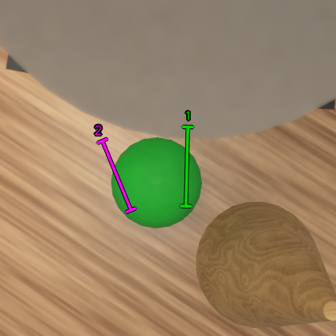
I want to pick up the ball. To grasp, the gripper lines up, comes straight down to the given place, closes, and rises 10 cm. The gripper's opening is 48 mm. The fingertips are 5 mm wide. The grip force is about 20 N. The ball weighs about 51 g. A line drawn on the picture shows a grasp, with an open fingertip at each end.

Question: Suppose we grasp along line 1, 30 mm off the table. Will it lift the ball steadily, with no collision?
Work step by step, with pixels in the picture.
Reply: Open fingertips: [185, 206] and [187, 126]
Way in: a finger hits the ball at [184, 207].
Answer: No
